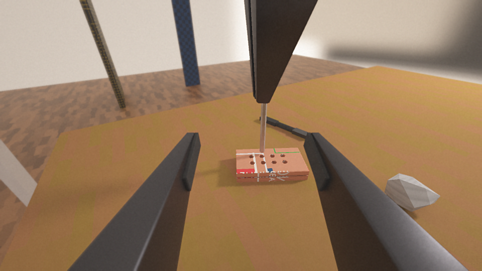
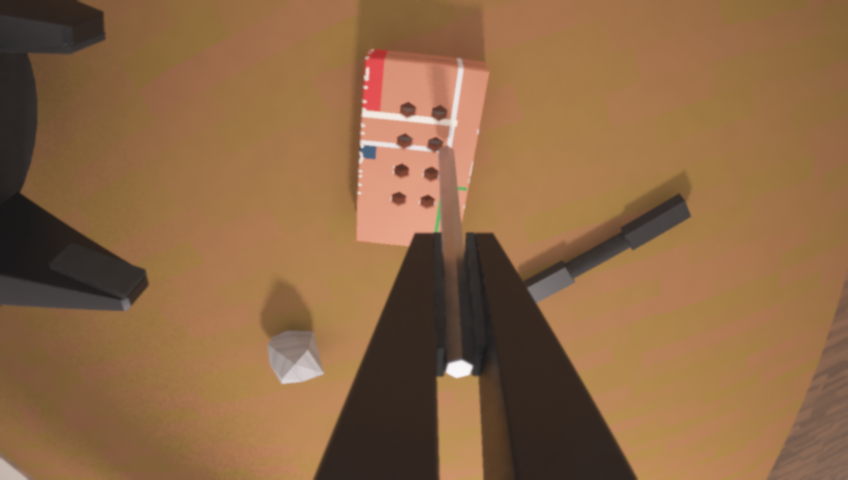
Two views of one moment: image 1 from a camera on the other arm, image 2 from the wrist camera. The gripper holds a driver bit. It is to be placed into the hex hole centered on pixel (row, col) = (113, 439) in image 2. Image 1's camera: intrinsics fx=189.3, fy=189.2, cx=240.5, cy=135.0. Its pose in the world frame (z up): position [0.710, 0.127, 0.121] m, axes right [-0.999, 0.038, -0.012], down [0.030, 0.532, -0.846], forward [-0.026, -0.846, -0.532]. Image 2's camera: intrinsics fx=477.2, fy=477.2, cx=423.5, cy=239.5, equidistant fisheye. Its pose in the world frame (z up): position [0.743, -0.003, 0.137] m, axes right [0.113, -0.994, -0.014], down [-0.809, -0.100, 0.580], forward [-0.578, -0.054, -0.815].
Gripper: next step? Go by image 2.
Move the driver bit 1.3 mm to the left and 10.8 mm toward the viewer. Then push it straight in.
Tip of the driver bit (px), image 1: [262, 151]
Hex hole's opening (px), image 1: [251, 156]
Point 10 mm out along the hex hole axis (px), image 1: [251, 147]
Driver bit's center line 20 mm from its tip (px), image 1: [262, 133]
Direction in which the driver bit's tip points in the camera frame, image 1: [0.02, 0.85, 0.53]
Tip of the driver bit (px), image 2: [446, 152]
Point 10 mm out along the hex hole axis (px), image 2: [439, 126]
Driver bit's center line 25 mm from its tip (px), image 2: [448, 194]
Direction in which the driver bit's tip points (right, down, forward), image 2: [0.01, -0.57, 0.82]
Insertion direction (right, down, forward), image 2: [0.01, -0.58, 0.81]
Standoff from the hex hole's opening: 2.9 mm
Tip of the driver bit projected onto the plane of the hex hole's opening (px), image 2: [445, 147]
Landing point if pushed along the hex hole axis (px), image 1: [261, 154]
